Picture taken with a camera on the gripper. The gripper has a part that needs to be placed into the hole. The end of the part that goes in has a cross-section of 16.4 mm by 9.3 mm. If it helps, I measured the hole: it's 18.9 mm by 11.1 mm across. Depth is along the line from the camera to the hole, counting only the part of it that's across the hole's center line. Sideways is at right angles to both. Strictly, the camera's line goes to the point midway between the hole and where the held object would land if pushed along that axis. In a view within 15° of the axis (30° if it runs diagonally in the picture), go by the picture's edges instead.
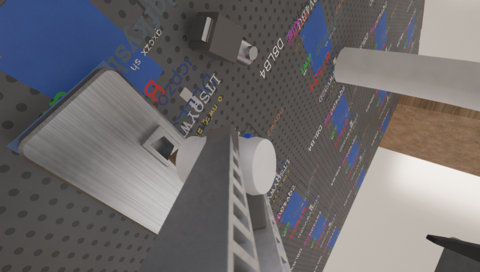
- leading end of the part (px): (178,159)
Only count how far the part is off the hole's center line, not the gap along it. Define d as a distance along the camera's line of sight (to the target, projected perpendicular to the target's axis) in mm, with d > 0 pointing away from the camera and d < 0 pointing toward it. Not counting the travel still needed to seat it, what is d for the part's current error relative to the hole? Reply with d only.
-4.8
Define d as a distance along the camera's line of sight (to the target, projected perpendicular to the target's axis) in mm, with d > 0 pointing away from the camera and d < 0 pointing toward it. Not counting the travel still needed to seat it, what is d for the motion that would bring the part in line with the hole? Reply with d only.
4.8
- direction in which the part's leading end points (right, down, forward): [-0.86, 0.00, 0.52]
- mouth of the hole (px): (164,147)
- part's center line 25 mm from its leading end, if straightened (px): (200,171)
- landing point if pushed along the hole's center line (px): (156,148)
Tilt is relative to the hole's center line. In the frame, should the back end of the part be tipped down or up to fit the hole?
down
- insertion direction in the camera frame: [-0.67, -0.17, 0.73]
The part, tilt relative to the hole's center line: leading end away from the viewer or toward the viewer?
toward
